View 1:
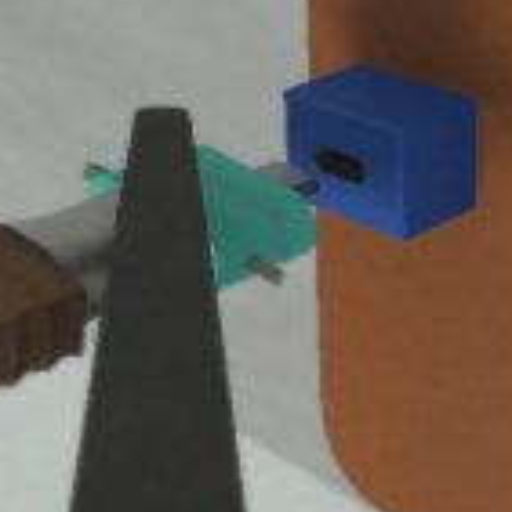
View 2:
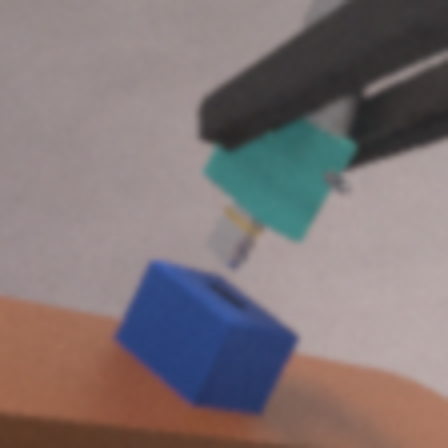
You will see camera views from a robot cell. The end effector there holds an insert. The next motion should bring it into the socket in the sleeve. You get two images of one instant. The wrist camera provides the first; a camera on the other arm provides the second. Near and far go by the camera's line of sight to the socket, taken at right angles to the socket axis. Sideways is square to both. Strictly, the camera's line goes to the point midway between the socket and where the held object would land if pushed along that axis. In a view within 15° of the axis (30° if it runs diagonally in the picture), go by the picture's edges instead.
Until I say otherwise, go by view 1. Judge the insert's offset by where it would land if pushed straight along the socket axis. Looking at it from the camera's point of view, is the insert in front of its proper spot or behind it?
behind
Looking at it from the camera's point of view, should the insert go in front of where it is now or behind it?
front
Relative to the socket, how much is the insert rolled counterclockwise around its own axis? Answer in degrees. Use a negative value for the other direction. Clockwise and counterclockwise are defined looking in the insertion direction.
-7
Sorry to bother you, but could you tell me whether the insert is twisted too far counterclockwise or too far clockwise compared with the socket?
Clockwise
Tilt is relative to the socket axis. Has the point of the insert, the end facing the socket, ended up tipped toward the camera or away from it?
Away from it
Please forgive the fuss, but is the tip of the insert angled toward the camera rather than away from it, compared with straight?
No
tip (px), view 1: [297, 178]
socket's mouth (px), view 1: [339, 165]
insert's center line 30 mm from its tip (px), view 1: [14, 287]
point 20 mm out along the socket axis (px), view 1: [159, 239]
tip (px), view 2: [222, 258]
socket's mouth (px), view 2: [226, 296]
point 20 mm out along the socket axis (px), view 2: [314, 116]
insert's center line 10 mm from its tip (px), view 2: [270, 172]
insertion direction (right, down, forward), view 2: [-0.46, 0.86, 0.23]
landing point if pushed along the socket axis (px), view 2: [209, 285]
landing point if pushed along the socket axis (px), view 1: [322, 168]
